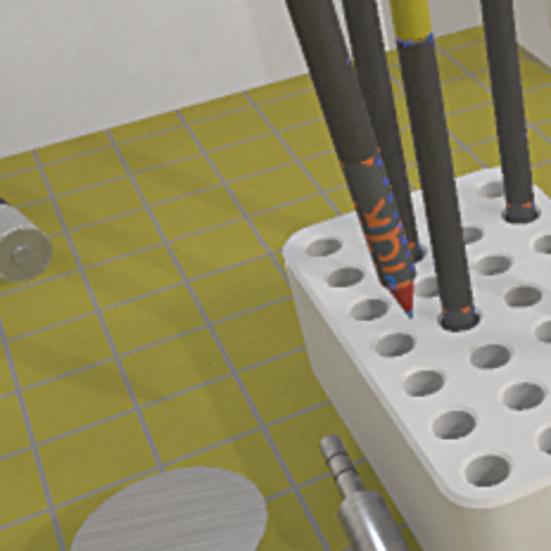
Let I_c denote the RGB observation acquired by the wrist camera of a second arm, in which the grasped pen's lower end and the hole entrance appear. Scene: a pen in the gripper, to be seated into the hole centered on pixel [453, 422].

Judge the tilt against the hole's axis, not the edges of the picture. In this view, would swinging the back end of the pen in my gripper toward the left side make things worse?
Yes

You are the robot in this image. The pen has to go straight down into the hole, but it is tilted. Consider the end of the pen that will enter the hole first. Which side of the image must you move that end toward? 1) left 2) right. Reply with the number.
1

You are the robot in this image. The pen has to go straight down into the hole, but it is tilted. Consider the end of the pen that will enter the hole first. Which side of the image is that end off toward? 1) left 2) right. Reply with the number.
2

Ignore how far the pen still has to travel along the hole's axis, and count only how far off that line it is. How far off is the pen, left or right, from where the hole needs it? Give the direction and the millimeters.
5.2 mm left

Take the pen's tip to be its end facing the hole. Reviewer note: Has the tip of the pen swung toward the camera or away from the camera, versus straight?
The tip has swung 3° away from the camera.

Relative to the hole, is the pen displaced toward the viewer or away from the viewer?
Away from the viewer

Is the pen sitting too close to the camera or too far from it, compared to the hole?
Too far

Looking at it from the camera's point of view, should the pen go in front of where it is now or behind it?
front
